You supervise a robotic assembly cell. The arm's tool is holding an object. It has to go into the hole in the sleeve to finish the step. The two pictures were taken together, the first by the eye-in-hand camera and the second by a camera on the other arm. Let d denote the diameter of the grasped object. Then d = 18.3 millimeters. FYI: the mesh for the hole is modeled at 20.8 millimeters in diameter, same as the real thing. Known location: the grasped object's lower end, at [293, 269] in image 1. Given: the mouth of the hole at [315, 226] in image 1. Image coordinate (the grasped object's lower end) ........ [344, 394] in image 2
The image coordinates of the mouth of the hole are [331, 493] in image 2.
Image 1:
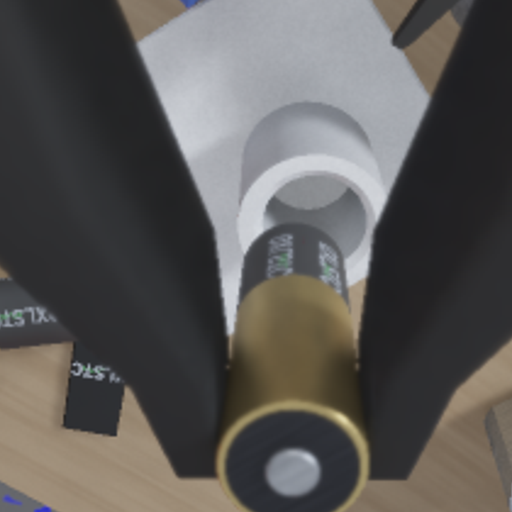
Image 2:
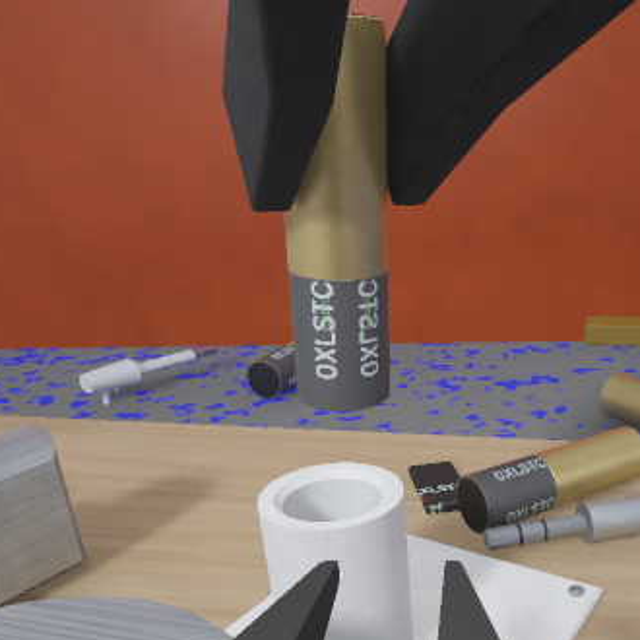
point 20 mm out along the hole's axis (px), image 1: [320, 269]
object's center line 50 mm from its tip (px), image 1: [292, 407]
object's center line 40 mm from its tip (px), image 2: [335, 182]
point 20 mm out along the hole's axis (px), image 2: [321, 404]
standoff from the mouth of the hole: 22 mm
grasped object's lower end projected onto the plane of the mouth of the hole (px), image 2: [353, 489]
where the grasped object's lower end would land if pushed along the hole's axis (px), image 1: [291, 224]
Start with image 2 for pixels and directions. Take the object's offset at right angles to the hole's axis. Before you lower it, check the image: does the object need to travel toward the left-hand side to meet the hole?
Yes
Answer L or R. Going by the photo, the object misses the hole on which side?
R
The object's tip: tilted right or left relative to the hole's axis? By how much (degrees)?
left, 3°
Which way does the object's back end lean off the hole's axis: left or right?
right
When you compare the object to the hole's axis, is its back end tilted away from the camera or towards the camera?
towards
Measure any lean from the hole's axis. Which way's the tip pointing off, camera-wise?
Away from the camera.
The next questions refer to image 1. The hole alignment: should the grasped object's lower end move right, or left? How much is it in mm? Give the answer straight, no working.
right, 5 mm
